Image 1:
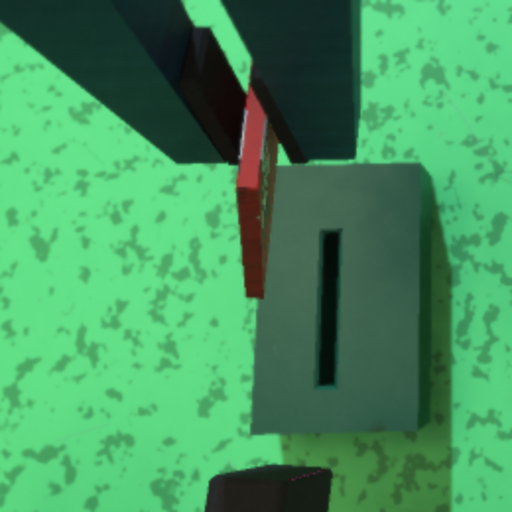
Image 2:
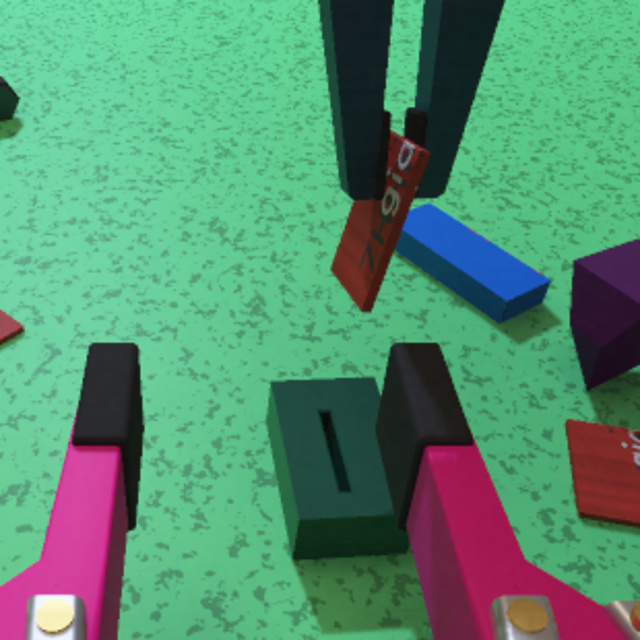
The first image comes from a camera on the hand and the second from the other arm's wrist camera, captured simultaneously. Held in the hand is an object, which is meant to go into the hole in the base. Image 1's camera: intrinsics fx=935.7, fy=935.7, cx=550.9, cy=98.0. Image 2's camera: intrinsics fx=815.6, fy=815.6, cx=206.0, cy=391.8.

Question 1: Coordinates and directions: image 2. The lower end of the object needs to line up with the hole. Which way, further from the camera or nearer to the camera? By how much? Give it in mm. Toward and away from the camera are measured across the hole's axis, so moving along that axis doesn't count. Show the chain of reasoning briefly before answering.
Image 2: leading end at (349, 290), hole at (335, 449)
Image 1: leading end at (264, 208), hole at (328, 307)
Let g be the gap along the axis, d the offset away from image 2's camera, and s the offset to the right in image 2
s ≈ -3.5 mm
In image 2 it looks 33.2 mm out along the axis: 0.68 g + 0.73 d + 0.01 s = 33.2
In image 1 it looks -11.4 mm across the axis (down is positive): -0.98 d + 0.19 s = -11.4
Solving: g = 37.1 mm, d = 11.0 mm
Answer: nearer, 11.0 mm
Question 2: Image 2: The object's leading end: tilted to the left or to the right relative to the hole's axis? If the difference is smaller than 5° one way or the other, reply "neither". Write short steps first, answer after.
Leading end at (349, 290)
30 mm back along its center line: (399, 148)
If it were straight, that would be at (372, 159)
The difference has a component of 24.6 px to the right
At about 5.36 px/mm, that's 24.6 / 5.36 = 4.6 mm
Its rear end leans asin(4.6 / 30) = 9° that way, so its leading end points to the left
Answer: left
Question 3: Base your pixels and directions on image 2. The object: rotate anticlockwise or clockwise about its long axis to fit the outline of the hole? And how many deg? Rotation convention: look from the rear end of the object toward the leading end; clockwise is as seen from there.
0°
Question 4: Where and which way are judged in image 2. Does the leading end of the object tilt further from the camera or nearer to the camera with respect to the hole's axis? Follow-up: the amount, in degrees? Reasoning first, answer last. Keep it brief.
If it were straight, the object would be seen about 54° from end-on
It's seen about 74° from end-on
Its rear end leans 74 - 54 = 20° further from the camera, so its leading end points nearer to the camera
Answer: nearer, 20°
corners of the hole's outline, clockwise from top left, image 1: (322, 232), (338, 232), (334, 386), (317, 386)
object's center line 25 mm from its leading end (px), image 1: (261, 113)
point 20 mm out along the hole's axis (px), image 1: (295, 304)
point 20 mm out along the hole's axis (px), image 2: (347, 387)
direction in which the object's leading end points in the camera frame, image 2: [-0.25, 0.87, 0.43]
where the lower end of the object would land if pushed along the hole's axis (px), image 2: (326, 413)
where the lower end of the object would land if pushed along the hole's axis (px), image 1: (331, 237)
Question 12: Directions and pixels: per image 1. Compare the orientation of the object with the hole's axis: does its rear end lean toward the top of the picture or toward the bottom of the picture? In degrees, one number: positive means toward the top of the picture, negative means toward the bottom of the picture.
16
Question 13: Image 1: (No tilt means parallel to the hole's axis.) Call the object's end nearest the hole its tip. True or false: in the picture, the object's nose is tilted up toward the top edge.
False
